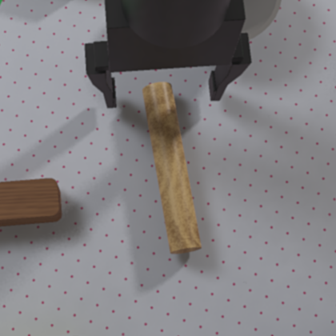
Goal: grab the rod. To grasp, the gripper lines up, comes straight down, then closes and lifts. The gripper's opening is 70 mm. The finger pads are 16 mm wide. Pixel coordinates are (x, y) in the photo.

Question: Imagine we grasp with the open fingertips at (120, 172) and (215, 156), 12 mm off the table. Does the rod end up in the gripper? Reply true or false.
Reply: true
